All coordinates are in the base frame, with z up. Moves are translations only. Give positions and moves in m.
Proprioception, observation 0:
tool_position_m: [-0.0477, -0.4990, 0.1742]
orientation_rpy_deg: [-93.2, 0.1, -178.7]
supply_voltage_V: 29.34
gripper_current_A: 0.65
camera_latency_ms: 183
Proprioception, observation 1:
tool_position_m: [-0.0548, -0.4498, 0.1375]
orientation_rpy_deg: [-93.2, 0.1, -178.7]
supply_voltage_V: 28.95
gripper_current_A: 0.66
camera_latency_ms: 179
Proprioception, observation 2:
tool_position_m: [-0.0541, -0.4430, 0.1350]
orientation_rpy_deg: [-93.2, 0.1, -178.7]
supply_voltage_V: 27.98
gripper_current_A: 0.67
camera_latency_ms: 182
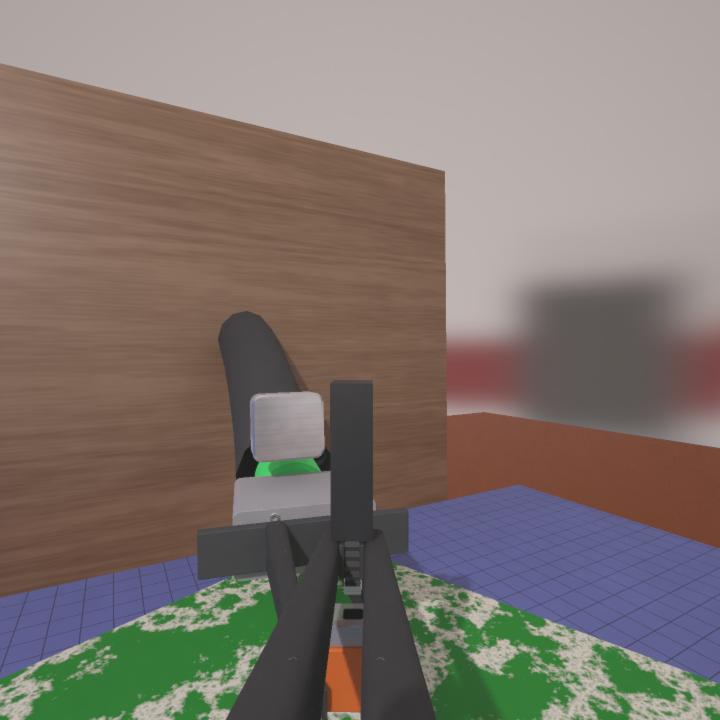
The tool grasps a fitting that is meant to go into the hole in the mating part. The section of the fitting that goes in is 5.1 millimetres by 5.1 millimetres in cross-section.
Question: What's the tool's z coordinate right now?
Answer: 0.1350 m

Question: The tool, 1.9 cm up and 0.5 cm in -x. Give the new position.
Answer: [-0.0591, -0.4430, 0.1540]
